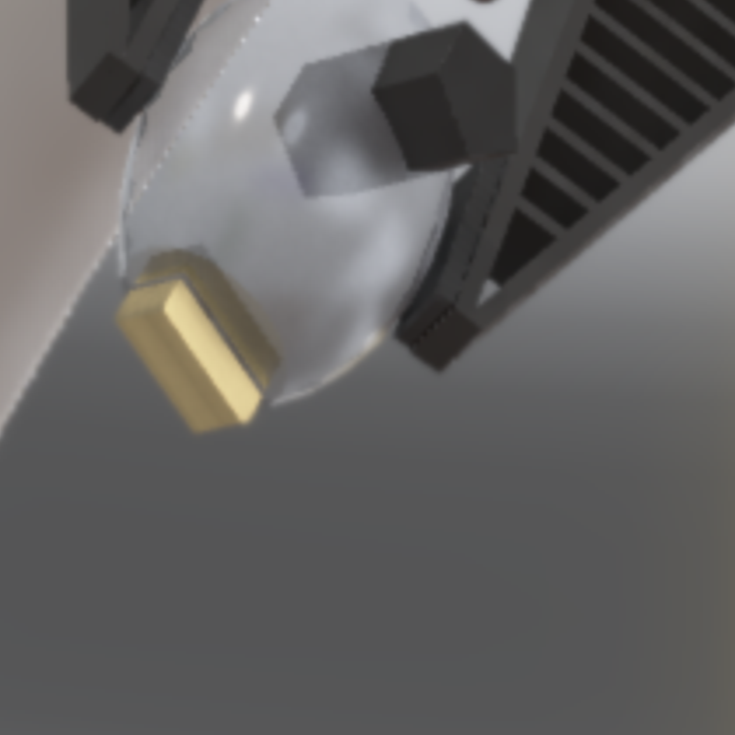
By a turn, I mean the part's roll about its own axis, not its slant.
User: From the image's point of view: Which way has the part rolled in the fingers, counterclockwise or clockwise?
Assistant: clockwise
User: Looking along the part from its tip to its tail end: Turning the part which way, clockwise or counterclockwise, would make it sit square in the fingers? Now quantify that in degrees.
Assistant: 24.4 deg counterclockwise
